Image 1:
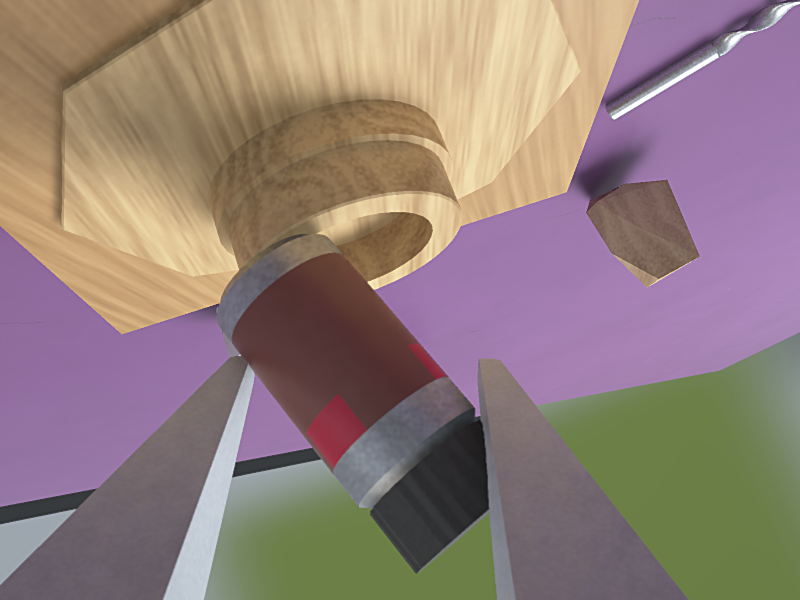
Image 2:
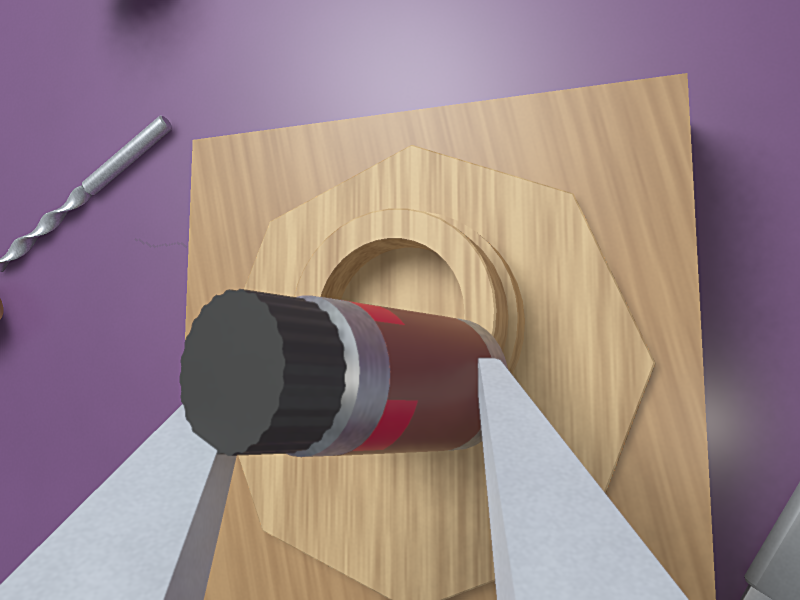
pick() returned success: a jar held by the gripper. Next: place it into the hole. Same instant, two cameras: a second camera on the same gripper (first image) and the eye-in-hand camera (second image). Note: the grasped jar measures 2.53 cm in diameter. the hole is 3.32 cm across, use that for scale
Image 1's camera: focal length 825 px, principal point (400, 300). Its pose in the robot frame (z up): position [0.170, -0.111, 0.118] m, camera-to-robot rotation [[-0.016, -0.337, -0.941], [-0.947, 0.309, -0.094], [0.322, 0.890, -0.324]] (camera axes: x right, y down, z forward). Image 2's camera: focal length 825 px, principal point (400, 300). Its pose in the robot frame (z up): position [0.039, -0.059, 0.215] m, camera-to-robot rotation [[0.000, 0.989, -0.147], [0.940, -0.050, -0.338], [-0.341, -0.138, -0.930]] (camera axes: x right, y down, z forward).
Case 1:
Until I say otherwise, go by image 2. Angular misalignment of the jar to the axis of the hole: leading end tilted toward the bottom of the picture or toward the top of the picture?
up

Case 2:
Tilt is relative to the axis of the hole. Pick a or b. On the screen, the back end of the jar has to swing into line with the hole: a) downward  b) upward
b

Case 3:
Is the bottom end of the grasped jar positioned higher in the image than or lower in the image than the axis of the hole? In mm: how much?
9.8 mm lower

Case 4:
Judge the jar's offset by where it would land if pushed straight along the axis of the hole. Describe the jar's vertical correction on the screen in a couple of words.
Move it up

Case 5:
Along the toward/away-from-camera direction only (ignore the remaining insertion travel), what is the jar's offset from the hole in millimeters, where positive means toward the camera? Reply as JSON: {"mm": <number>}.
{"mm": 20.4}

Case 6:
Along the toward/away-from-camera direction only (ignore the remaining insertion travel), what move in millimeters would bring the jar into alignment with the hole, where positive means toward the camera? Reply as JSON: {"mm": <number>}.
{"mm": -20.4}

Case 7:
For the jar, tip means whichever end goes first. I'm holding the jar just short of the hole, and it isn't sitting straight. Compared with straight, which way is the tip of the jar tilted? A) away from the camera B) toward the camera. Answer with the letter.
B

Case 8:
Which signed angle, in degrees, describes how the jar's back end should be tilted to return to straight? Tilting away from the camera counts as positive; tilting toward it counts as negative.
-20°
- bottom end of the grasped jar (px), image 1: (269, 275)
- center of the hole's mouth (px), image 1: (355, 255)
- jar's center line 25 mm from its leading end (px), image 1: (354, 379)
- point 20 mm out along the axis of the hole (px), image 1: (386, 345)
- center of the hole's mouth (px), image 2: (388, 314)
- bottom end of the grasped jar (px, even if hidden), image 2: (460, 384)
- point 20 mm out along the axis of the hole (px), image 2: (350, 302)
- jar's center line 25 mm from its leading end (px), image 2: (374, 379)
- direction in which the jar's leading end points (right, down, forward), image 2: [0.65, 0.11, 0.76]
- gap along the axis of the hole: 5.1 mm
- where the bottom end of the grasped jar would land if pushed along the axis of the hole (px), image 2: (466, 385)
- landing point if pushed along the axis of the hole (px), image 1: (262, 251)
